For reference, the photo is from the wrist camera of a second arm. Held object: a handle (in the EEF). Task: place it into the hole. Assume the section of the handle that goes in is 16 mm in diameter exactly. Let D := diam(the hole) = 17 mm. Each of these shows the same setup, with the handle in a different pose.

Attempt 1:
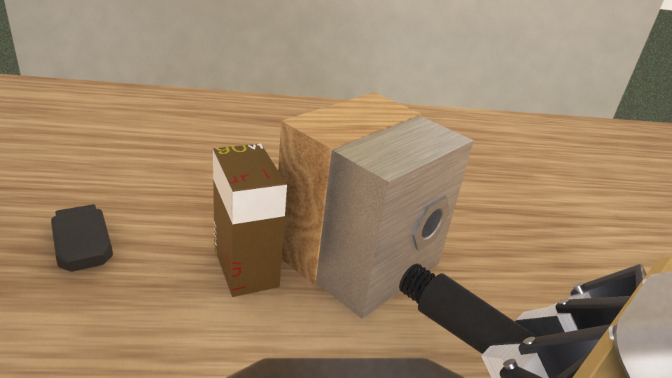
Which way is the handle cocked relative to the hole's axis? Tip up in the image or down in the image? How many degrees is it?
0°
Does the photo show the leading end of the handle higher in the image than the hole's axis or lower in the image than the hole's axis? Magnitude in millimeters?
28 mm lower
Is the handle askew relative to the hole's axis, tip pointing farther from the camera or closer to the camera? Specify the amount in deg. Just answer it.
0°
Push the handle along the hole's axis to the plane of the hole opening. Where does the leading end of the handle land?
[389, 264]
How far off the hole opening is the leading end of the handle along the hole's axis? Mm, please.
12 mm

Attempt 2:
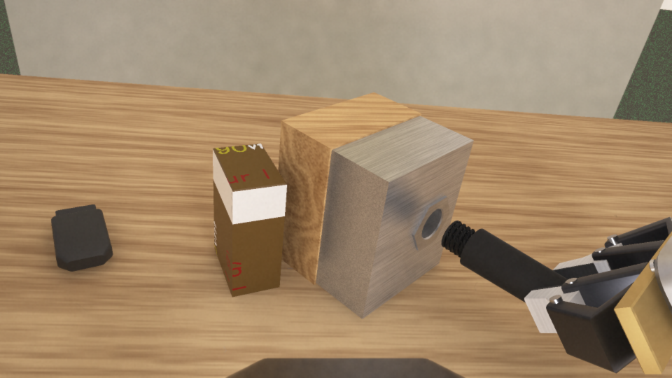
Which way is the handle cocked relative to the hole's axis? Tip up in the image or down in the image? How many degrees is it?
0°
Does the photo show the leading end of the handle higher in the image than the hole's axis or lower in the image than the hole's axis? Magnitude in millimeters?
0 mm
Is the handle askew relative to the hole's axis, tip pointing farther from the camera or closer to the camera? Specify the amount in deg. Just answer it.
0°
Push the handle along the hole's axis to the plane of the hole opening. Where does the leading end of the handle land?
[433, 223]
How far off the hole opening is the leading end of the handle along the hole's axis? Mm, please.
10 mm
